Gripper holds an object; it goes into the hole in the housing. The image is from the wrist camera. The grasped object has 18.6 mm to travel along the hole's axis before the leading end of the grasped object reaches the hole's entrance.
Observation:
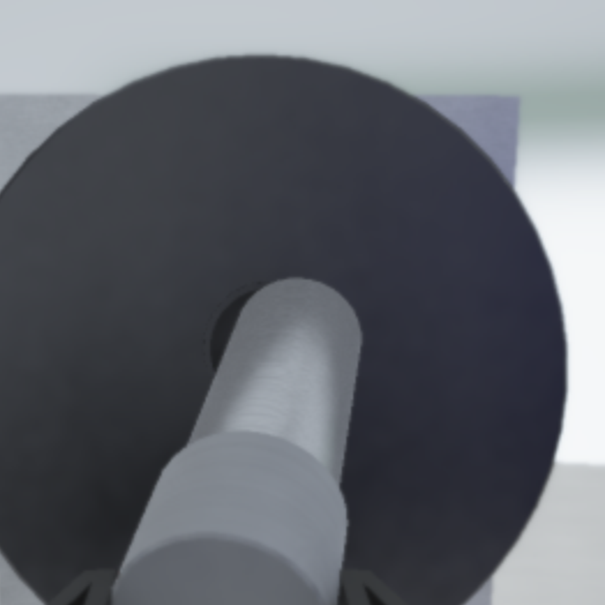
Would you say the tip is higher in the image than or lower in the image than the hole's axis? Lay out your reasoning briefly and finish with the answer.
Tip at (298, 339), hole at (268, 348)
Gap along the axis ≈ 18.6 mm
Pushed straight in, it lands at (289, 335)
Its miss has a component of 13.1 px up in the image
Scale that way ≈ 4.92 px/mm
Offset = 13.1 / 4.92 = 2.7 mm
=> higher
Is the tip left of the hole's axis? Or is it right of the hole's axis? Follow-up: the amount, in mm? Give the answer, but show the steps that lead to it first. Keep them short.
Tip at (298, 339), hole at (268, 348)
Gap along the axis ≈ 18.6 mm
Pushed straight in, it lands at (289, 335)
Its miss has a component of 20.9 px right
Scale that way ≈ 4.82 px/mm
Offset = 20.9 / 4.82 = 4.3 mm
=> right, 4.3 mm
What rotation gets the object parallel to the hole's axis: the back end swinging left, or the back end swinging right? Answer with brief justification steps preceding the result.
Tip at (298, 339)
50 mm back along its center line: (263, 466)
If it were straight, that would be at (330, 355)
The difference has a component of 63.6 px left
At about 6.66 px/mm, that's 63.6 / 6.66 = 9.5 mm
Its back end leans asin(9.5 / 50) = 11° that way, so its tip points right
=> right
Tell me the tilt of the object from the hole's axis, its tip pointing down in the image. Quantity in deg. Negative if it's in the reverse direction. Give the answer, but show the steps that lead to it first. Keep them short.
Tip at (298, 339)
50 mm back along its center line: (263, 466)
If it were straight, that would be at (330, 355)
The difference has a component of 114.5 px down in the image
At about 6.7 px/mm, that's 114.5 / 6.7 = 17.1 mm
Its back end leans asin(17.1 / 50) = 20° that way, so its tip points up in the image
=> -20
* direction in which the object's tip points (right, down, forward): [0.16, -0.55, 0.82]
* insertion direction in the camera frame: [-0.03, -0.24, 0.97]
